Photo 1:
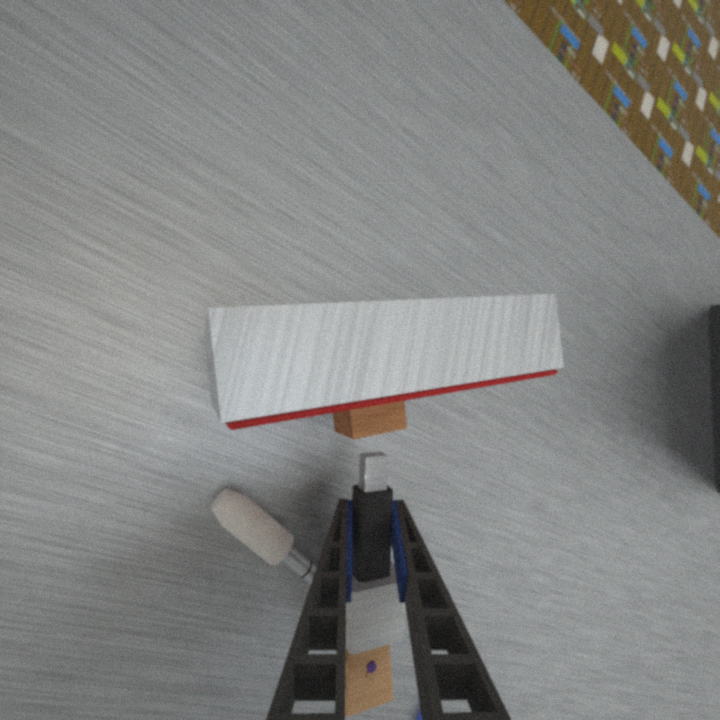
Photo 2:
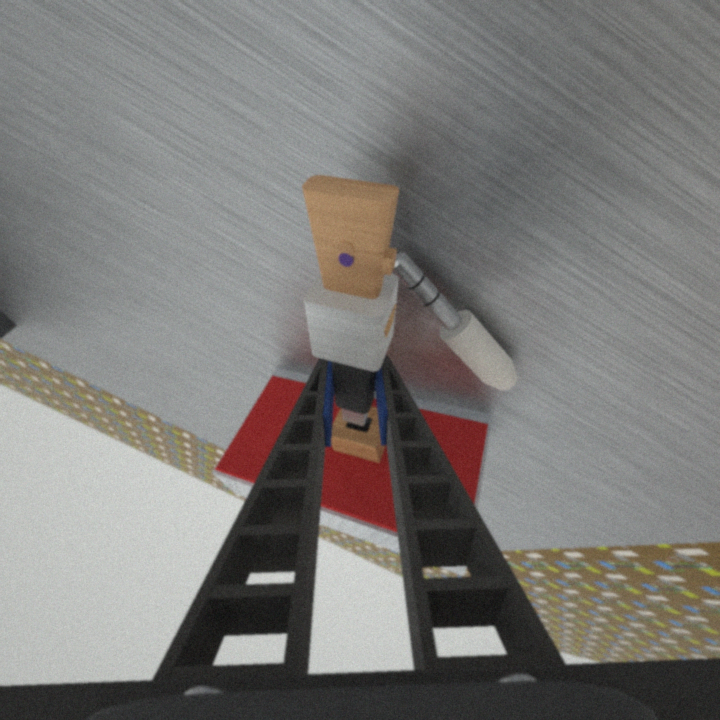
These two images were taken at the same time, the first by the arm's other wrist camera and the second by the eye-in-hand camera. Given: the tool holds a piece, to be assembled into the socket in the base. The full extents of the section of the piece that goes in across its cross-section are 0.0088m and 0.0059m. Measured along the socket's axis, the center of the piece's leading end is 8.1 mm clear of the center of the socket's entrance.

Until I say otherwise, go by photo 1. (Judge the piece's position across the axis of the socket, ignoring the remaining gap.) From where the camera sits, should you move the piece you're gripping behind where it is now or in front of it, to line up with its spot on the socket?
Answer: Behind
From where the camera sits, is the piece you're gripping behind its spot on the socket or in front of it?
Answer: In front
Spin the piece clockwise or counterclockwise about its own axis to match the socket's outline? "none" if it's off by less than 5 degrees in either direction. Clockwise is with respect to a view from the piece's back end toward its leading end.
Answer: none
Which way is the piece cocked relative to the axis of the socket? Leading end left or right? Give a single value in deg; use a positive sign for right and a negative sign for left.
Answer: 8
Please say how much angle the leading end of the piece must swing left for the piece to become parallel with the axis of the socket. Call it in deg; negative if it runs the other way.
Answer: 8
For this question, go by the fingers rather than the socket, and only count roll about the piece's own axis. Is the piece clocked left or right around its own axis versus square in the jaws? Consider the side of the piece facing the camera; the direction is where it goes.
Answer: Right
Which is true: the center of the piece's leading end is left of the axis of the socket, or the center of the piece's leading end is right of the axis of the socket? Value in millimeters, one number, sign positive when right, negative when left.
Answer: 0.4
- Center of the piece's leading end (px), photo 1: (373, 454)
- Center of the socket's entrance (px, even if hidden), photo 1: (370, 430)
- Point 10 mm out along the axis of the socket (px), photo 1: (373, 457)
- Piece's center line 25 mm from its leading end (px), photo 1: (371, 523)
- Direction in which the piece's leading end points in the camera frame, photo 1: [0.03, -1.00, -0.01]
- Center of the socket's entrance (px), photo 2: (359, 422)
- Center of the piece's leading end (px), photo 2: (355, 417)
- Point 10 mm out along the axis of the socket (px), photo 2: (355, 409)
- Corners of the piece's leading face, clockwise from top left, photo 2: (347, 408), (367, 414), (363, 426), (342, 420)
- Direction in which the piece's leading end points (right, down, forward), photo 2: [0.00, 0.65, 0.76]
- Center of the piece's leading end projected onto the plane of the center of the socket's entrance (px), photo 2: (358, 427)
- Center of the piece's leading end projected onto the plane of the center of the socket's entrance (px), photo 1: (371, 431)
